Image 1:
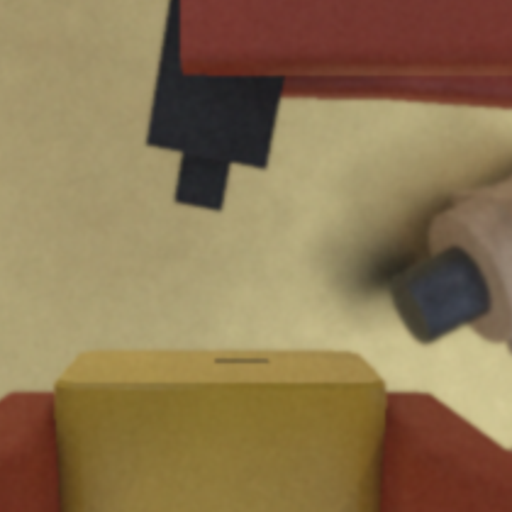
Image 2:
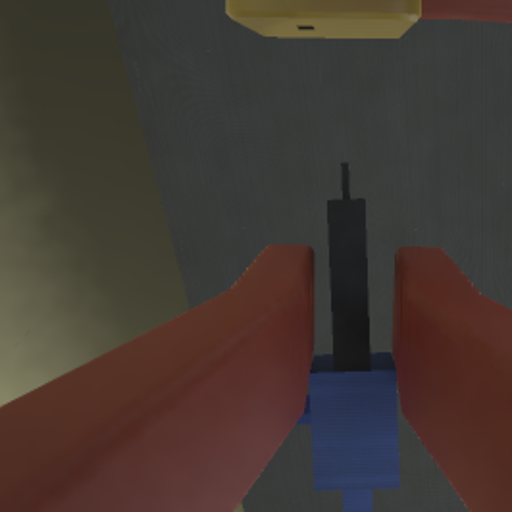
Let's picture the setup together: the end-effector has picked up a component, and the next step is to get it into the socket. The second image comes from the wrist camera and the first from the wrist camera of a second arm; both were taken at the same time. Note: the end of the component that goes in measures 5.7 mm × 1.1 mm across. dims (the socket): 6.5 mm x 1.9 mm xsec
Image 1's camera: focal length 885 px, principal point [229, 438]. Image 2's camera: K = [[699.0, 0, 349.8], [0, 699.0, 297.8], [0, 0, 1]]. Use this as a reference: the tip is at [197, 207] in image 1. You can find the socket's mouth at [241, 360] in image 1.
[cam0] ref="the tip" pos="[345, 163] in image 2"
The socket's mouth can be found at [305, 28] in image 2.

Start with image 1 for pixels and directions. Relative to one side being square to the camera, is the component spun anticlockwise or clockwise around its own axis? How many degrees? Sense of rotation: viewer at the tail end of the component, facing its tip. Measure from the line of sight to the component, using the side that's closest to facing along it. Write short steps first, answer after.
Across its tip, its midline runs from [173, 202] to [221, 212]
Square to the camera, that would run from [173, 202] to [221, 211]
So it's rolled about 1° clockwise
=> Clockwise, 1°

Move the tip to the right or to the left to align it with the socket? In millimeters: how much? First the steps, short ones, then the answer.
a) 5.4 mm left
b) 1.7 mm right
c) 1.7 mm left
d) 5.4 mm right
Tip at [197, 207], socket at [241, 360]
Gap along the axis ≈ 19.0 mm
Pushed straight in, it lands at [198, 368]
Its miss has a component of 43.3 px to the left
Scale that way ≈ 8.05 px/mm
Offset = 43.3 / 8.05 = 5.4 mm
=> d

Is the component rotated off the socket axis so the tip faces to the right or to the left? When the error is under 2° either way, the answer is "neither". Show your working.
Tip at [197, 207]
10 mm back along its center line: [214, 116]
If it were straight, that would be at [197, 115]
The difference has a component of 16.8 px to the right
At about 8.91 px/mm, that's 16.8 / 8.91 = 1.9 mm
Its tail end leans asin(1.9 / 10) = 11° that way, so its tip points to the left
=> Left

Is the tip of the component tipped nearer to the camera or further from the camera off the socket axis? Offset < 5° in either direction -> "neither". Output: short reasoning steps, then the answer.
If it were straight, the component would be seen about 89° from end-on
It's seen about 86° from end-on
Its tail end leans 89 - 86 = 3° nearer to the camera, so its tip points further from the camera
=> neither

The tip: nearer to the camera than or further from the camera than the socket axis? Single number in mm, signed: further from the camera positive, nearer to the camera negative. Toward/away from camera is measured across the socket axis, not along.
-5.6

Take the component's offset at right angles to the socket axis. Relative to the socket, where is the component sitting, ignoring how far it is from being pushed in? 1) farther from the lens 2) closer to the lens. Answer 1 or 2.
2

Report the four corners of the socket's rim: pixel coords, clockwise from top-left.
[216, 359], [267, 359], [267, 362], [216, 362]

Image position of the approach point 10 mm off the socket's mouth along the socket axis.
[242, 281]

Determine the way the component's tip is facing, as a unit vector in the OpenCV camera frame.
[-0.19, 0.93, 0.31]

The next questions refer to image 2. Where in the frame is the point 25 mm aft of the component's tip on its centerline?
[351, 325]

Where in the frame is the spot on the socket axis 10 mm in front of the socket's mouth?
[306, 103]

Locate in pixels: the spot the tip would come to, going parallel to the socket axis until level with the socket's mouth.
[346, 31]
